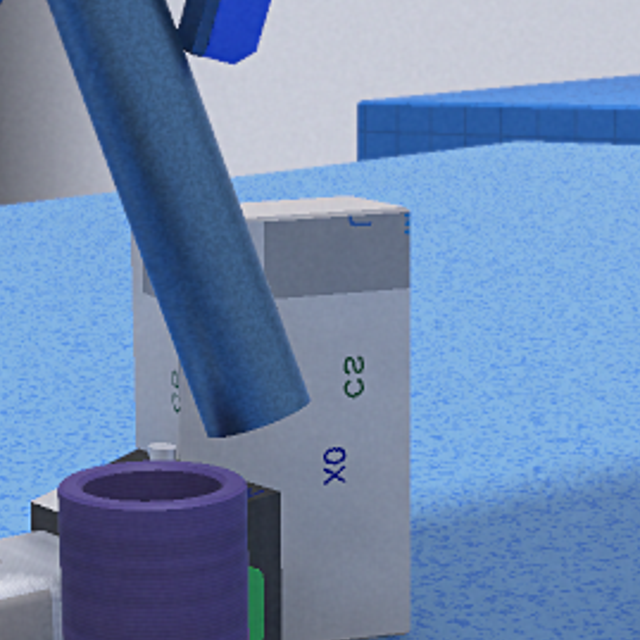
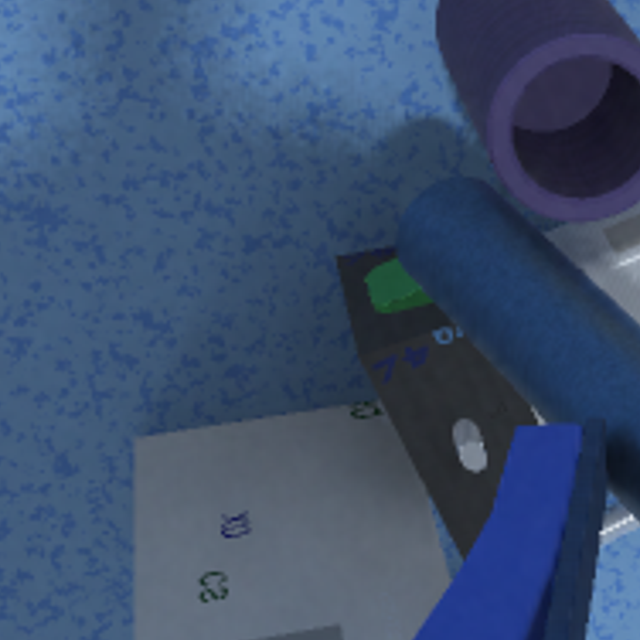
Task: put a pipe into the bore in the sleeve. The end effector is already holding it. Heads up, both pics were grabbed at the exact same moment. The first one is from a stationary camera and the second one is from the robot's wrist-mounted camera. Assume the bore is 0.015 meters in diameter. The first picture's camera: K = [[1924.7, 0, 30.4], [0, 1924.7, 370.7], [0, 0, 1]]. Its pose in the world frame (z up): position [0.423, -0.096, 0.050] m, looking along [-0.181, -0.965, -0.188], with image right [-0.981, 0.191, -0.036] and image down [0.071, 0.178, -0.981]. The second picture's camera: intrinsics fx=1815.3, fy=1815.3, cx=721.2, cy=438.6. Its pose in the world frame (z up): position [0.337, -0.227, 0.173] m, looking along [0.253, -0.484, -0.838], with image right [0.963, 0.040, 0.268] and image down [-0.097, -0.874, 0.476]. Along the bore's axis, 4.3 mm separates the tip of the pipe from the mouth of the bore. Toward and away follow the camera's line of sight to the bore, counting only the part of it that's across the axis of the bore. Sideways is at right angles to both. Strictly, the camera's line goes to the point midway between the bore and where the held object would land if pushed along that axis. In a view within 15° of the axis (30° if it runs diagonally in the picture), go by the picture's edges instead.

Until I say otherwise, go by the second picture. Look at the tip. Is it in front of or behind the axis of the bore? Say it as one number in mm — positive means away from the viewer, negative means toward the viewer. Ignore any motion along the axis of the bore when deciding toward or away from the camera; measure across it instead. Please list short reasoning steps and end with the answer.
The second picture: tip at (451, 231), bore at (585, 131)
The first picture: tip at (258, 417), bore at (151, 482)
Let g be the gap along the axis, d the offset away from the second picture's camera, and s the offset to the right in the second picture
s ≈ -16.6 mm
In the second picture it looks 1.4 mm out along the axis: 0.39 g + 0.92 d + 0.11 s = 1.4
In the first picture it looks 7.0 mm out along the axis: 0.97 g + 0.19 d - 0.15 s = 7.0
Solving: g = 4.3 mm, d = 1.7 mm
Final answer: 1.7
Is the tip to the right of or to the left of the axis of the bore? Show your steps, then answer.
Tip at (451, 231), bore at (585, 131)
Gap along the axis ≈ 4.3 mm
Pushed straight in, it lands at (445, 215)
Its miss has a component of 162.9 px to the left
Scale that way ≈ 9.79 px/mm
Offset = 162.9 / 9.79 = 16.6 mm
Final answer: left
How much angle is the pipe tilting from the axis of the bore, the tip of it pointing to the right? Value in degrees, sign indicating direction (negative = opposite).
-13
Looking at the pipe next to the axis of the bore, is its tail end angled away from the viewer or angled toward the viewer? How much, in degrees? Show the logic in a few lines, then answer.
If it were straight, the pipe would be seen about 24° from end-on
It's seen about 38° from end-on
Its tail end leans 38 - 24 = 14° away from the viewer, so its tip points toward the viewer
Final answer: 14° away
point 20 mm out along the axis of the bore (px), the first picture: (147, 296)
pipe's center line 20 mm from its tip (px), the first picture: (197, 250)
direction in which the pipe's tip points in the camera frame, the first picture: [0.35, 0.93, 0.13]
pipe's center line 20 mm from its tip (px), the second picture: (546, 327)
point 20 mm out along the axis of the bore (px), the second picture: (630, 203)
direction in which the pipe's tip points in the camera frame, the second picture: [-0.54, -0.52, 0.66]
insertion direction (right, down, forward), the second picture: [-0.27, -0.48, 0.84]
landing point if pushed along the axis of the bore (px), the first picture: (259, 454)
